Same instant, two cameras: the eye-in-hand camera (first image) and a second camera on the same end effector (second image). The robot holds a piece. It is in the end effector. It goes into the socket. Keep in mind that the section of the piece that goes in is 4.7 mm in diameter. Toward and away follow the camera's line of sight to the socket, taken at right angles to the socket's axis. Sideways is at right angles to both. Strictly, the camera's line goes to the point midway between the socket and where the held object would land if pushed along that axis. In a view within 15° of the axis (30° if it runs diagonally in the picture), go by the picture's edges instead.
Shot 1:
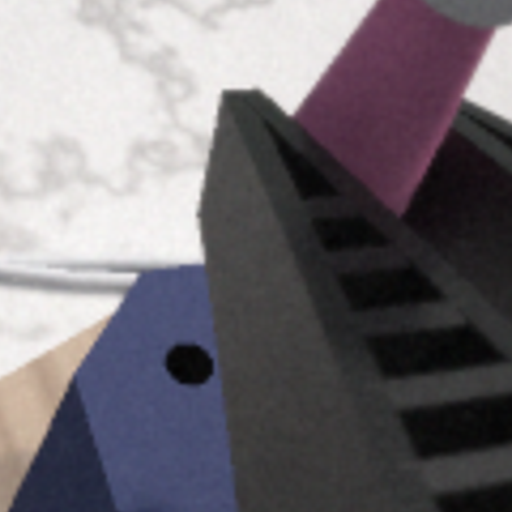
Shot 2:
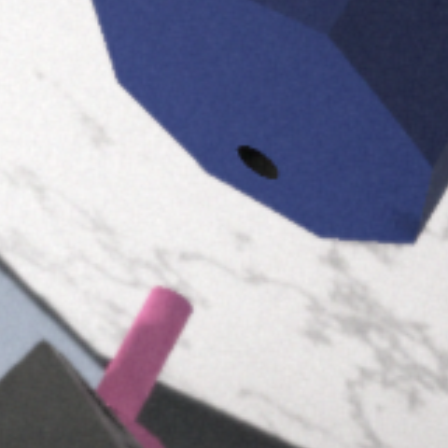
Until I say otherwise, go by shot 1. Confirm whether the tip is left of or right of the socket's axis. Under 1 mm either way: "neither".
Right
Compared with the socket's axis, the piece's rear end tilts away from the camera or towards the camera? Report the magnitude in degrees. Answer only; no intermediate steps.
8° towards
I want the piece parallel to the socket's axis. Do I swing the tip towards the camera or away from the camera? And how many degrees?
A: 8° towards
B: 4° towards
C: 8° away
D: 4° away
A
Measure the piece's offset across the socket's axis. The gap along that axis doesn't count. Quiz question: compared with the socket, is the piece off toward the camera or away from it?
Toward it
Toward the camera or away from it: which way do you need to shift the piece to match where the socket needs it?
Away
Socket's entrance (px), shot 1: (189, 364)
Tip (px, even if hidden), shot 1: (267, 283)
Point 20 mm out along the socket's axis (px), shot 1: (252, 247)
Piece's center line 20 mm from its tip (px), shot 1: (341, 171)
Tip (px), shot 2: (173, 298)
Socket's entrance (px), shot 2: (257, 162)
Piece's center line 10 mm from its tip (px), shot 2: (125, 385)
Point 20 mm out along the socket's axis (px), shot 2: (153, 309)
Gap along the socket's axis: 18.7 mm
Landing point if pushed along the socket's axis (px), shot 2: (272, 157)
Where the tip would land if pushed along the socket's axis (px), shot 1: (205, 390)
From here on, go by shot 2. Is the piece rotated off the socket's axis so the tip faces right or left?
Left
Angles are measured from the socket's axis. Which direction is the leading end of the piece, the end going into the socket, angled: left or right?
left
